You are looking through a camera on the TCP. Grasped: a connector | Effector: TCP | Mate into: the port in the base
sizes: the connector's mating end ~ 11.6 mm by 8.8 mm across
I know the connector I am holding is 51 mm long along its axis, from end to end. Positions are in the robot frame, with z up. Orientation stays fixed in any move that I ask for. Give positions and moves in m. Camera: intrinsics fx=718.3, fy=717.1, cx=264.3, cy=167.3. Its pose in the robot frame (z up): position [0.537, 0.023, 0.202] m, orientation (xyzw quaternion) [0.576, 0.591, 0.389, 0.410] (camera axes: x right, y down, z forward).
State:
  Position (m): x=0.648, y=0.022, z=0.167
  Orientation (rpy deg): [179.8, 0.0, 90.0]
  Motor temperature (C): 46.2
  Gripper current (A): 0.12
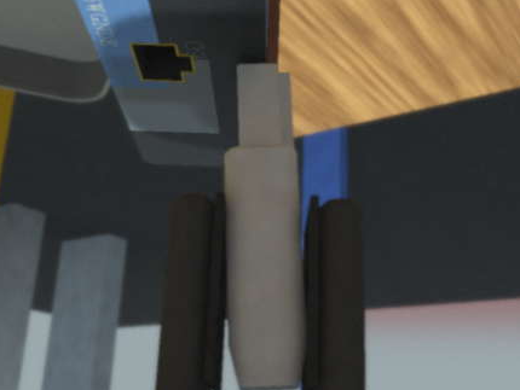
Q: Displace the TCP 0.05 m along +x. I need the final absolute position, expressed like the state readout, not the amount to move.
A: x=0.698, y=0.022, z=0.167
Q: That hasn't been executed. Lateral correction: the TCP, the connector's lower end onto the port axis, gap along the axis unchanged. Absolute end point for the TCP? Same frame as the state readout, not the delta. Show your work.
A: Now at x=0.648, y=0.022, z=0.167
Move by x=-0.004, y=-0.017, z=0.000
x: 0.648 - 0.004 = 0.644
y: 0.022 - 0.017 = 0.005
z: 0.167 + 0.000 = 0.167
Final answer: x=0.644, y=0.005, z=0.167
